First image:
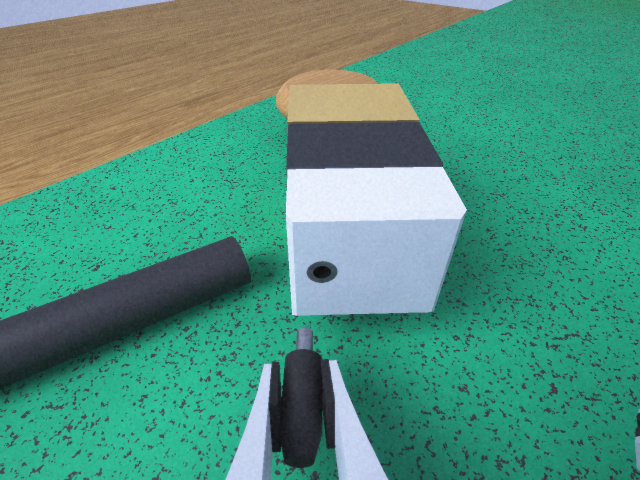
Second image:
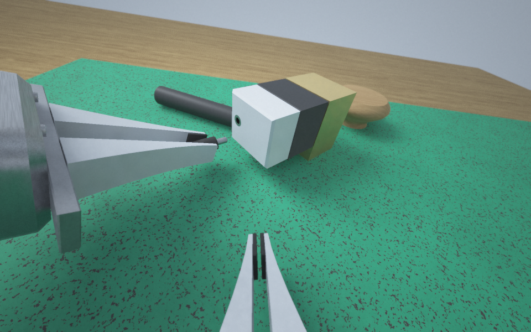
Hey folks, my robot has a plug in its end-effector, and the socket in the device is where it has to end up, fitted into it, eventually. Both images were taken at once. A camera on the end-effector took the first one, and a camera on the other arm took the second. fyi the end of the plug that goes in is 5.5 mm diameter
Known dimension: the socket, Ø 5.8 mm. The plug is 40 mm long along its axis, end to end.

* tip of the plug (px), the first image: (305, 330)
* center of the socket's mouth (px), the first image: (322, 272)
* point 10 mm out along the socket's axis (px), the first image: (323, 296)
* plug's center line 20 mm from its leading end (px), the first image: (302, 387)
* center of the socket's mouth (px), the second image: (237, 120)
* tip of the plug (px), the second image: (226, 139)
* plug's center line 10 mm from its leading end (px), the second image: (216, 142)
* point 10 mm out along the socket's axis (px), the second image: (227, 123)
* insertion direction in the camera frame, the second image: [0.76, -0.37, 0.53]
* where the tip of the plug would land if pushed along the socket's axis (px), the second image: (233, 137)
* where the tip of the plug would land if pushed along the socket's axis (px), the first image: (304, 312)
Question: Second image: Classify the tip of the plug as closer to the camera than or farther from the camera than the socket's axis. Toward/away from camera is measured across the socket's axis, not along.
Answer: farther
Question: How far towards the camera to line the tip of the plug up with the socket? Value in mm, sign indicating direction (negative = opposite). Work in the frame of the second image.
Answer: 17
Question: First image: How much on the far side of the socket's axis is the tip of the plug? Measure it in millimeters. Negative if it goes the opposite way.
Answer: 20
